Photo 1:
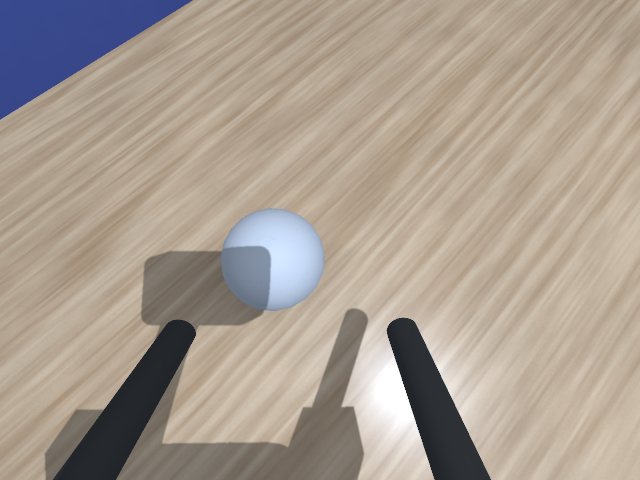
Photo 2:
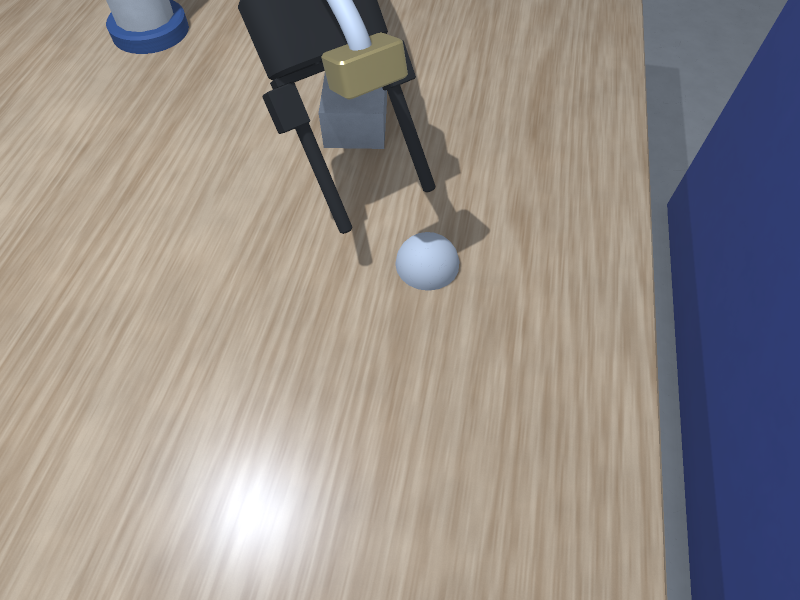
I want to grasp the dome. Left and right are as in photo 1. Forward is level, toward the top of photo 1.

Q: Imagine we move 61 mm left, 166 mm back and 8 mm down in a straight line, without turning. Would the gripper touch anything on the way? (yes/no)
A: yes
